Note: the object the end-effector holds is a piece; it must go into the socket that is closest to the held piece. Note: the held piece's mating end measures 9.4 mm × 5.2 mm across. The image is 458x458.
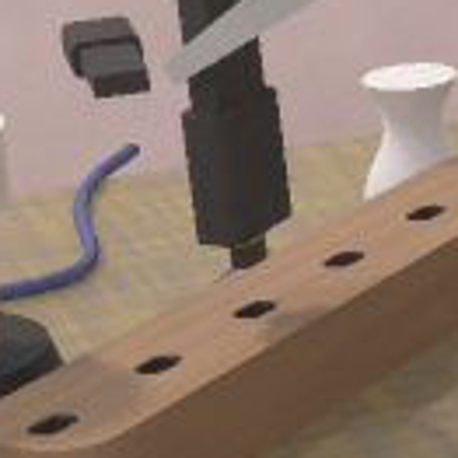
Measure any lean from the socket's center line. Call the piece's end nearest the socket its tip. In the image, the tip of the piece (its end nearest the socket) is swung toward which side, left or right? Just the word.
right
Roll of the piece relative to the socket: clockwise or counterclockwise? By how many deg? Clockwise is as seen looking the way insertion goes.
Can't tell exactly from this view: probably between 11 degrees clockwise and 26 degrees counterclockwise. A closer look or another angle would help.
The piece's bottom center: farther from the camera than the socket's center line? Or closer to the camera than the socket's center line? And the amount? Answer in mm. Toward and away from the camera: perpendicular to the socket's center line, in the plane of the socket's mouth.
Can't tell exactly from this view: somewhere between 9 mm closer and 1 mm farther. A closer look or another angle would help.
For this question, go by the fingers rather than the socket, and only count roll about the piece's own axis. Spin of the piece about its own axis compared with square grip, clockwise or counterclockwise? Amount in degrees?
Can't tell exactly from this view: probably between 33 degrees clockwise and 3 degrees counterclockwise. I'd look again from closer, or from another side.
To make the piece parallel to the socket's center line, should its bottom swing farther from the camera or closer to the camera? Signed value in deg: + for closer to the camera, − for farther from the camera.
2
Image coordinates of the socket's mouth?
(255, 309)
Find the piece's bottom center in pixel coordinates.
(249, 261)
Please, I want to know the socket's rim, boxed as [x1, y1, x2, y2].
[234, 301, 276, 317]
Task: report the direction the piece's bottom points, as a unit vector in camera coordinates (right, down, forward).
[0.12, 0.96, 0.26]
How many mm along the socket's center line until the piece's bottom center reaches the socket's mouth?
11 mm
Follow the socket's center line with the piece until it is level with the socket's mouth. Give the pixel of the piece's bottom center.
(254, 310)
